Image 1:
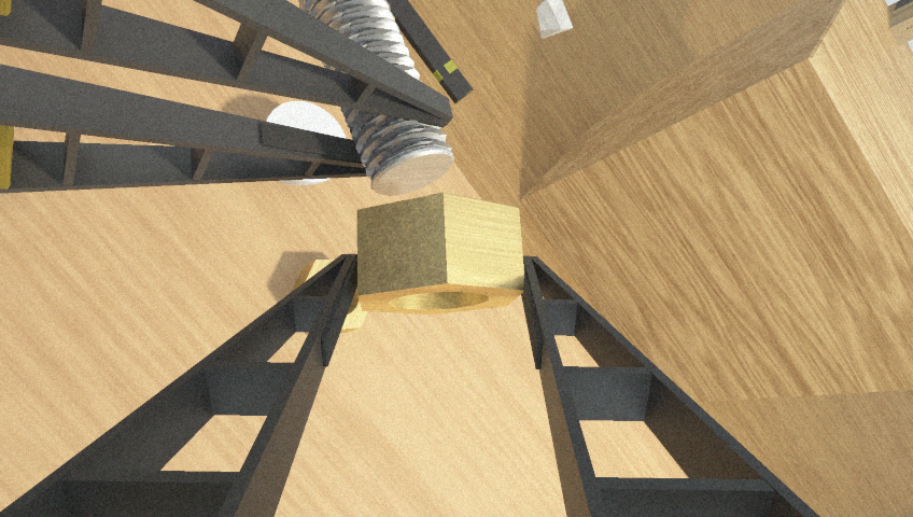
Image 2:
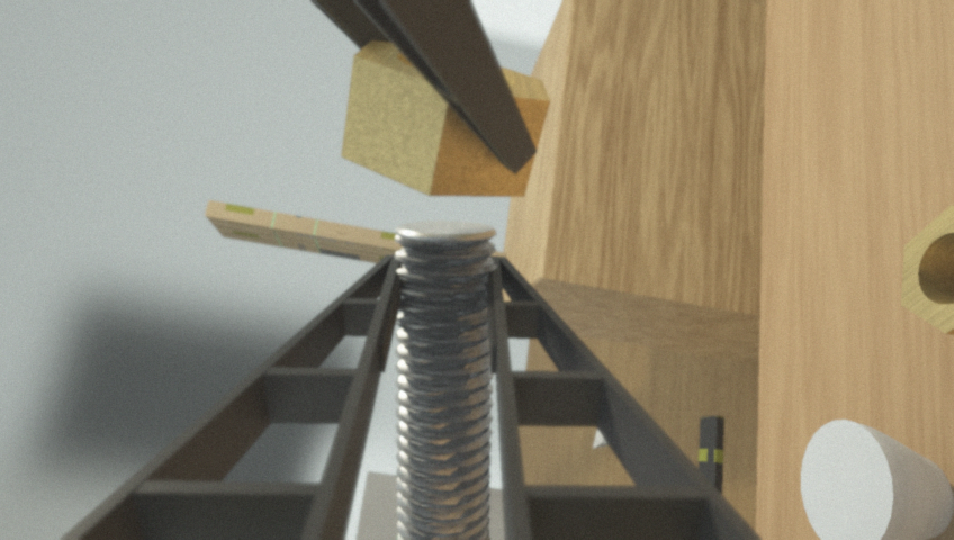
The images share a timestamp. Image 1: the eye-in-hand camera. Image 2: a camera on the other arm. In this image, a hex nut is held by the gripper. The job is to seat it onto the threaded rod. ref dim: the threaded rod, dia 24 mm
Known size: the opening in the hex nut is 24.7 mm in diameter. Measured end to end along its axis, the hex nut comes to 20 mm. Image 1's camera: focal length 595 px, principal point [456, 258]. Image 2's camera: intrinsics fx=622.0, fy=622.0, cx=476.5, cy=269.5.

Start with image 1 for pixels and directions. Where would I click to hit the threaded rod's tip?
[414, 175]

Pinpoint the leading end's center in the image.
[435, 222]

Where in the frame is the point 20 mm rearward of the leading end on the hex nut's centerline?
[439, 299]

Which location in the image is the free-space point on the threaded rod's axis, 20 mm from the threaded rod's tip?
[442, 243]

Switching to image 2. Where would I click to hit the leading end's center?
[437, 161]

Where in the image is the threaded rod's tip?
[445, 226]

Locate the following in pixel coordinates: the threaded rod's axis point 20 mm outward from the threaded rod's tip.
[446, 137]

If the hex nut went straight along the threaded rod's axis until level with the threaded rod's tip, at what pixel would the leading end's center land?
[437, 227]

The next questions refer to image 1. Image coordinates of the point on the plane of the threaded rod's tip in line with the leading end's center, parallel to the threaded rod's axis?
[414, 172]

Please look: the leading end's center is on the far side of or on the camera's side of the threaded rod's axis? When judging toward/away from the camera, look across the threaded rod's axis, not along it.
camera's side

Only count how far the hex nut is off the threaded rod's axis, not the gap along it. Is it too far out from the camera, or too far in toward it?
Too far in toward the camera, 2 mm.

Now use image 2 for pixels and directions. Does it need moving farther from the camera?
Yes.
